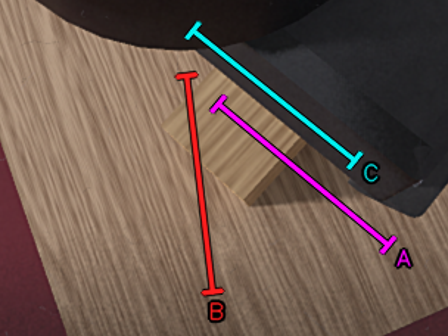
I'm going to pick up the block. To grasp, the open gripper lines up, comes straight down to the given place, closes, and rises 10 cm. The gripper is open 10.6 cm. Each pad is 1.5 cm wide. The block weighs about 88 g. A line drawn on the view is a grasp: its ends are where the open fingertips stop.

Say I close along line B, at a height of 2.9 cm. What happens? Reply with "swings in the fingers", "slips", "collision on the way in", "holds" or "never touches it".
slips
